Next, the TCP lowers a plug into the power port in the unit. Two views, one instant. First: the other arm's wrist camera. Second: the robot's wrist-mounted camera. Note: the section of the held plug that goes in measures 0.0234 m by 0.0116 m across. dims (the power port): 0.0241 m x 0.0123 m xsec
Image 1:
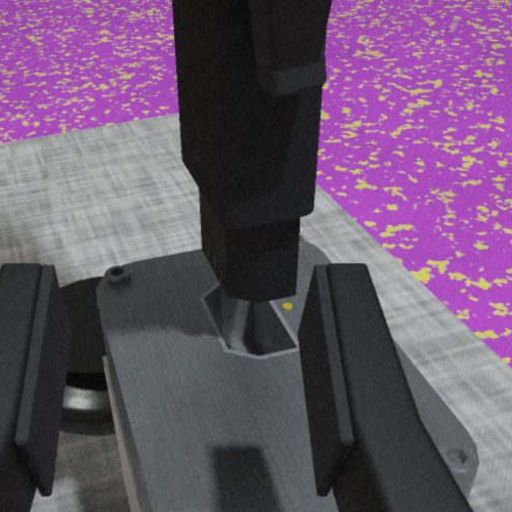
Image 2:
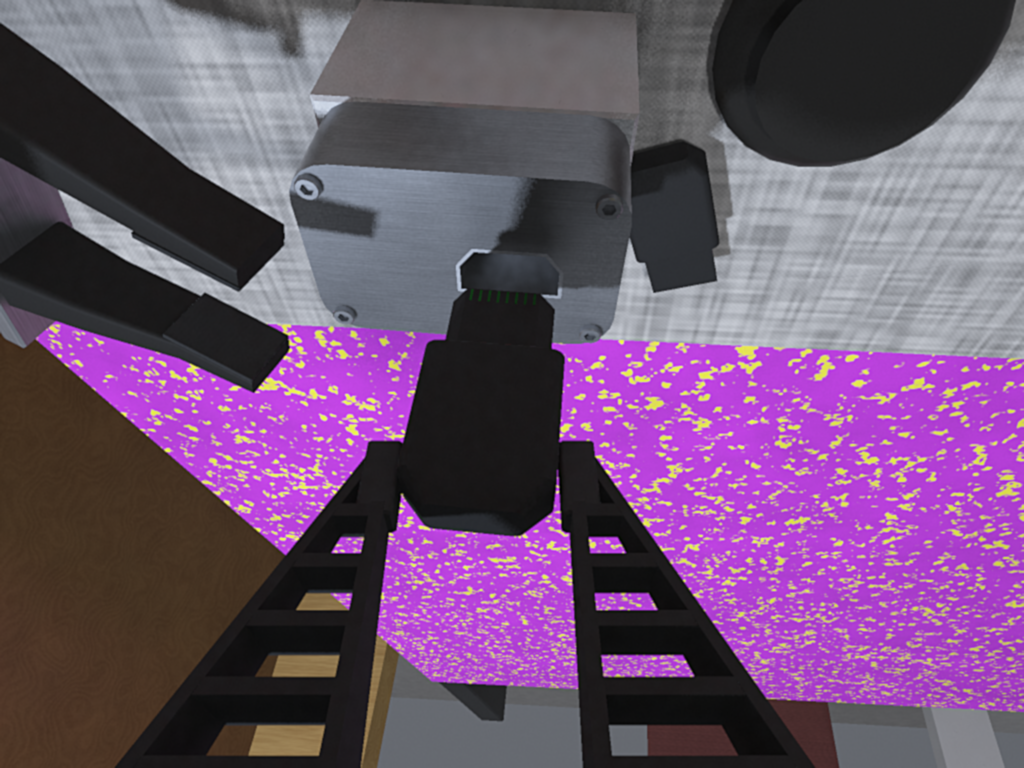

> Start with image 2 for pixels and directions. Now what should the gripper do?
It's lined up and straight, so slide it straight in.
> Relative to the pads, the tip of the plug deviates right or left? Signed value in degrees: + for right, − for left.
+6
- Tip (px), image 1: (243, 267)
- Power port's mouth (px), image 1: (244, 316)
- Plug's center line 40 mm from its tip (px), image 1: (242, 47)
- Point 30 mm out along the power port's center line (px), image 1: (244, 178)
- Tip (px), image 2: (504, 308)
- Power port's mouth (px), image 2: (509, 273)
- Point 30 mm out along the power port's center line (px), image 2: (495, 370)
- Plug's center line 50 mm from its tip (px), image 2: (475, 503)
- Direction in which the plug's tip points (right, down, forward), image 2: [0.10, -0.79, 0.61]
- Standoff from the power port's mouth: 11.9 mm
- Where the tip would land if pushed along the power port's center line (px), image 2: (509, 272)
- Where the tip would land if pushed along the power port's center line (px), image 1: (243, 316)
